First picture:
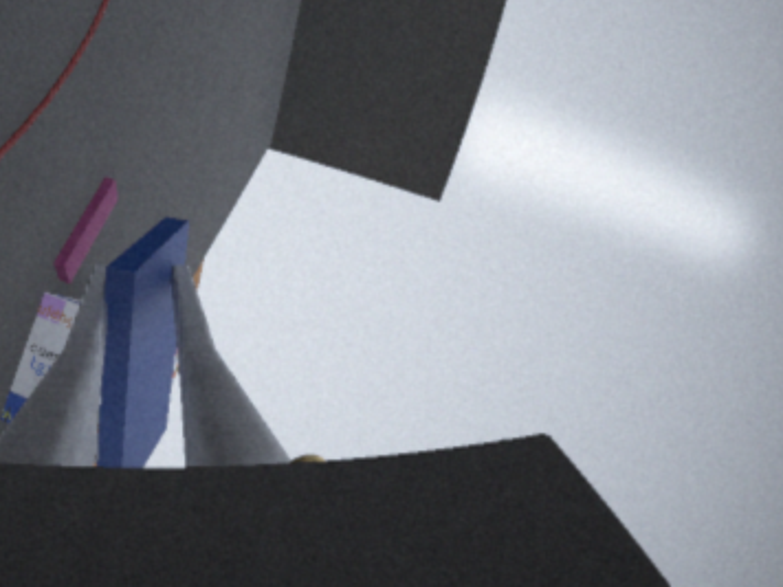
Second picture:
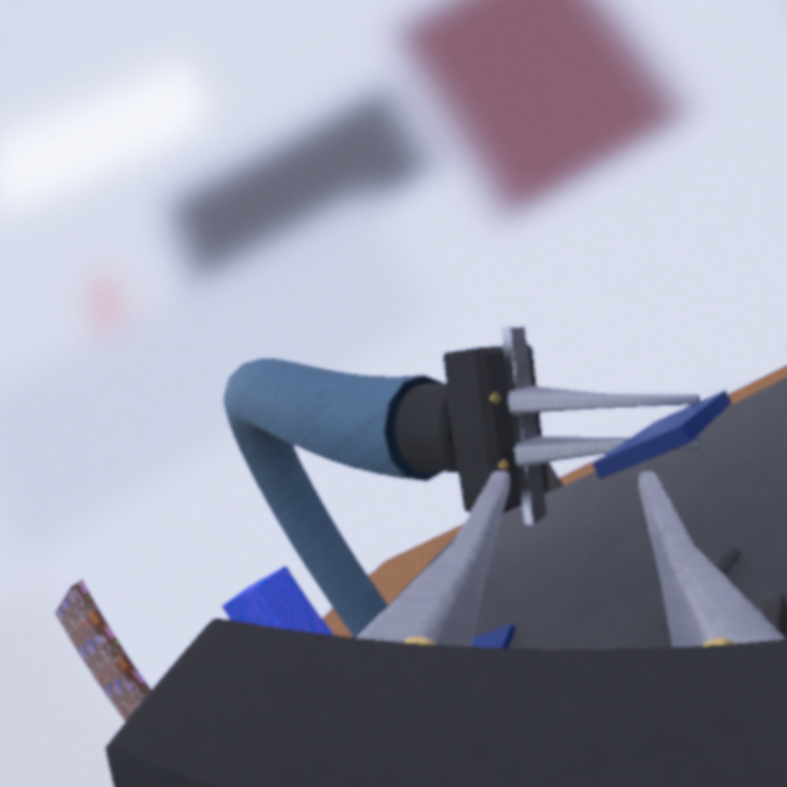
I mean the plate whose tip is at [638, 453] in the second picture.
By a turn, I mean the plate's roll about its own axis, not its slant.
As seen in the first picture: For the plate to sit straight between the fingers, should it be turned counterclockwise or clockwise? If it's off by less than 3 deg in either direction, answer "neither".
counterclockwise
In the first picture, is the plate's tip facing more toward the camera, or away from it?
away
